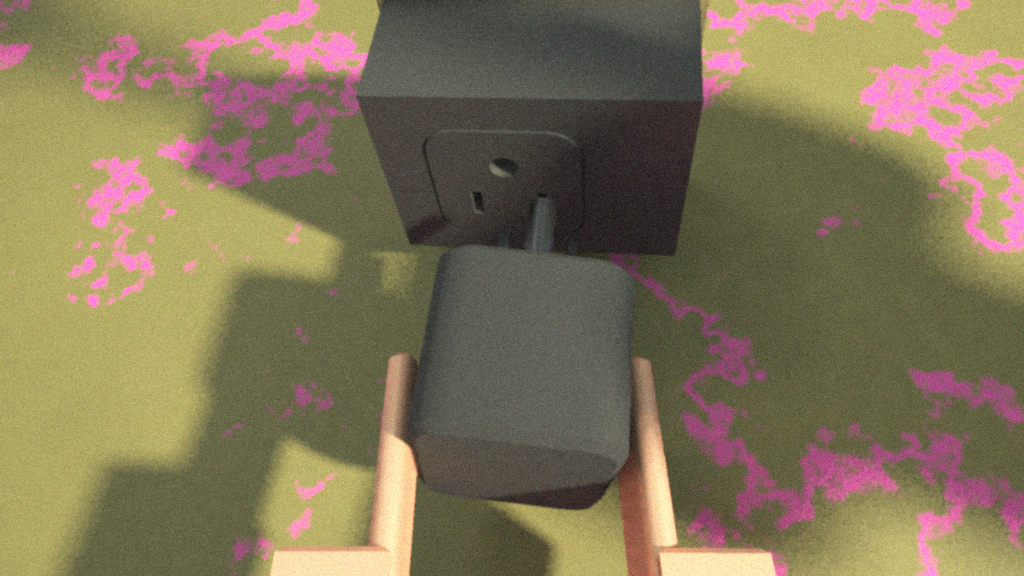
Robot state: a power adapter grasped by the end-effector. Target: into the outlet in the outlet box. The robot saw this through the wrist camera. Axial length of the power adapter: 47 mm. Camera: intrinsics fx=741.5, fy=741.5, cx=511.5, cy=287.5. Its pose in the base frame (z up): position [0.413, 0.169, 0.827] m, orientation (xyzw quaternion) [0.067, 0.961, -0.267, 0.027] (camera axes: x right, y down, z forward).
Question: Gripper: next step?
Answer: Twist the power adapter 8° counterclockwise, as seen from its rear end. Move the power adapter 0.0070 m left and 0.0034 m to the far side. Then guide it straight in.

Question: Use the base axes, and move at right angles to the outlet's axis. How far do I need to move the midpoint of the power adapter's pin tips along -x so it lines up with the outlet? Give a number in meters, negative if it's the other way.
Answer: -0.0073

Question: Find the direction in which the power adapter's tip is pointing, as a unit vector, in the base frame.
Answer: [-0.23, -0.97, 0.02]

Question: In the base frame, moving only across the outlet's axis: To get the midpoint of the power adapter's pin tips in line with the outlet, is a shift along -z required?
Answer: yes

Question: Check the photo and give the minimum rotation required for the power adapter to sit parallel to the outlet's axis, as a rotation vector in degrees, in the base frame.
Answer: [1, 0, 0]

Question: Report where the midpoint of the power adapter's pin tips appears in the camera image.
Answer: x=540, y=222

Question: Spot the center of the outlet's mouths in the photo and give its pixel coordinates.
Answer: x=507, y=187

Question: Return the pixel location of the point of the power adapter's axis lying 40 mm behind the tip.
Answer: x=516, y=434

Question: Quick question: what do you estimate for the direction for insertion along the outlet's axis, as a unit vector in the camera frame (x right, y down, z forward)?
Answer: [0.11, -0.86, 0.50]

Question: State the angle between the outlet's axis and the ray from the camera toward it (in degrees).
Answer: 52°

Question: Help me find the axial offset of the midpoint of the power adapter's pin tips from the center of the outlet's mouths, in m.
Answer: 0.0096 m

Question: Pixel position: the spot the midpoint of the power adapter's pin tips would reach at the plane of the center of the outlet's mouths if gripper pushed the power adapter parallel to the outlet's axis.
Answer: x=545, y=181
